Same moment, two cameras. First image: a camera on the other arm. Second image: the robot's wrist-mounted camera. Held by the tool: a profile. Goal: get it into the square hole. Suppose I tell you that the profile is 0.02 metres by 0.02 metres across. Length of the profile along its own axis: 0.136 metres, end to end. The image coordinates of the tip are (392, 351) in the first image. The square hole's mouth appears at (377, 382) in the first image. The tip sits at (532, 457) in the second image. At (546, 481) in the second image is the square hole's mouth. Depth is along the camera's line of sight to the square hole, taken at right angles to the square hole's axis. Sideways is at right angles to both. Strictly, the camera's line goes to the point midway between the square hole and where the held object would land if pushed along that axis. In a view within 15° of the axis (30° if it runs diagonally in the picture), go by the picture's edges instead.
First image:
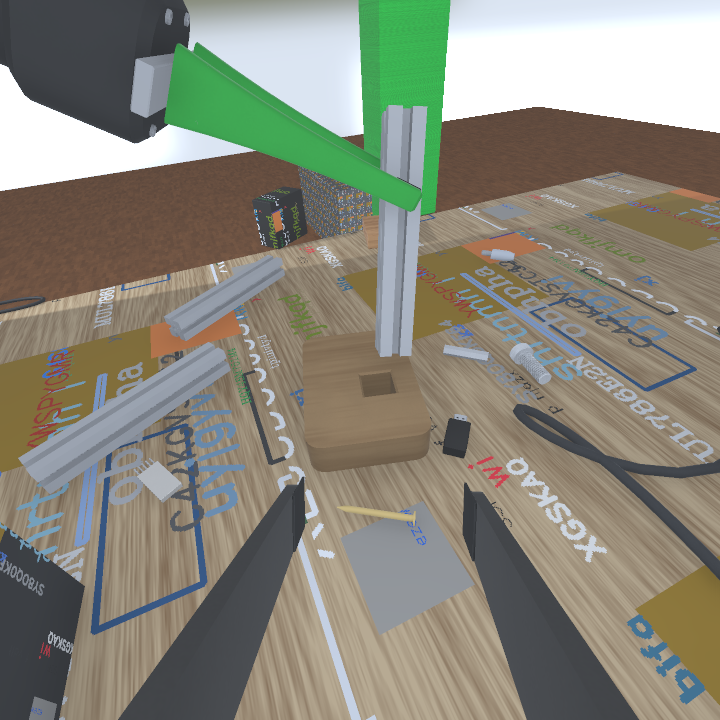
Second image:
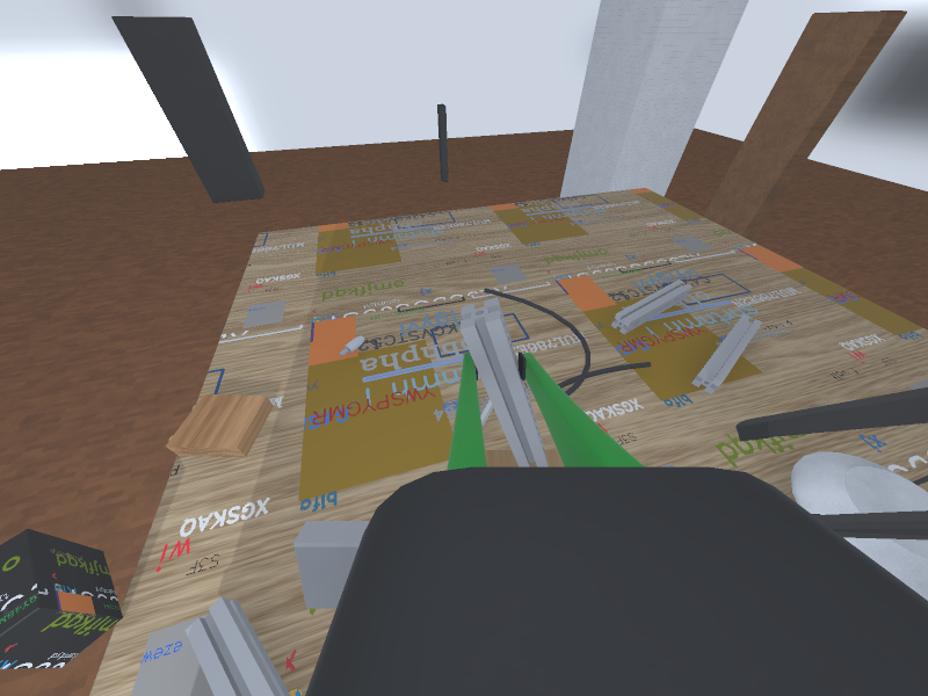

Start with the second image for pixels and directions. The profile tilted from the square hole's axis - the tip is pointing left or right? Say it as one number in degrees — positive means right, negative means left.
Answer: 19
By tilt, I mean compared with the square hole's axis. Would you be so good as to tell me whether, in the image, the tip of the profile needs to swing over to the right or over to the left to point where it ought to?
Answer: It needs to swing 19° over to the left.
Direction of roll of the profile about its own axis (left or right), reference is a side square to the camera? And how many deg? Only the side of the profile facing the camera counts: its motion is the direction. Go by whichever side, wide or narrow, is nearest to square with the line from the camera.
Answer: 10° left
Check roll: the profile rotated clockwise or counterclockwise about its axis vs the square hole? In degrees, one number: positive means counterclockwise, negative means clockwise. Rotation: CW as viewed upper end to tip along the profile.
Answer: 0
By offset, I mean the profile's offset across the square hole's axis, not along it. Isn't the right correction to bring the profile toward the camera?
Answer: Yes
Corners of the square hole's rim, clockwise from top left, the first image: (360, 374), (390, 370), (396, 391), (364, 395)
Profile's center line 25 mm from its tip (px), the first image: (394, 313)
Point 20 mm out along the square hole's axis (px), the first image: (377, 359)
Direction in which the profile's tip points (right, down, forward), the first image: [-0.01, 0.93, 0.36]
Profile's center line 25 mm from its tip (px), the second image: (525, 438)
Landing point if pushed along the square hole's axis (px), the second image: (529, 466)
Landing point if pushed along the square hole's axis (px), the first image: (392, 369)
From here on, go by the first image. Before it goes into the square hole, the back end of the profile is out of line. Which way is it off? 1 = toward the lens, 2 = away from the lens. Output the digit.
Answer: 2
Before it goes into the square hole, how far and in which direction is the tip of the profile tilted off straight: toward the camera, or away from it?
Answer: 20° toward the camera
